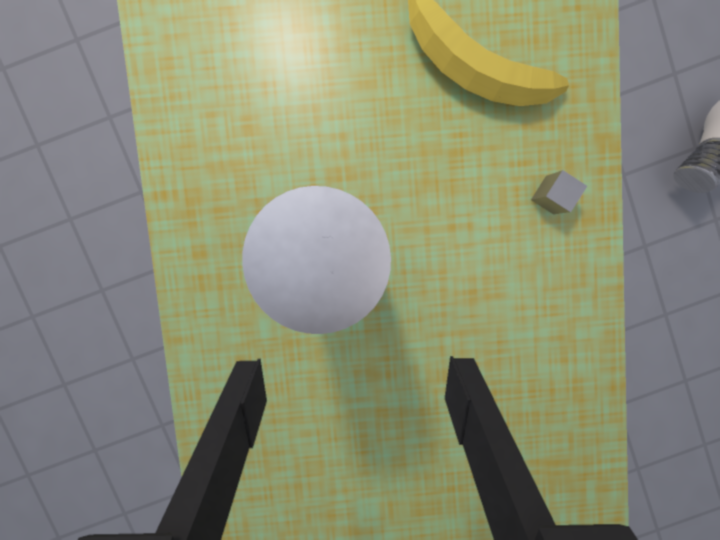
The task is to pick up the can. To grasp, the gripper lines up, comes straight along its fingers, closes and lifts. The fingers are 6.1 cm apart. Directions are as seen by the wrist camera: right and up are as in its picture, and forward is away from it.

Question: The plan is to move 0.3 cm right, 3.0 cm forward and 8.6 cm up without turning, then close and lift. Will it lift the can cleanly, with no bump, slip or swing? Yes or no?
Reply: No

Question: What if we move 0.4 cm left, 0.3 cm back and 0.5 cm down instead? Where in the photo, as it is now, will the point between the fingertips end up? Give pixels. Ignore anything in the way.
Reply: (344, 395)
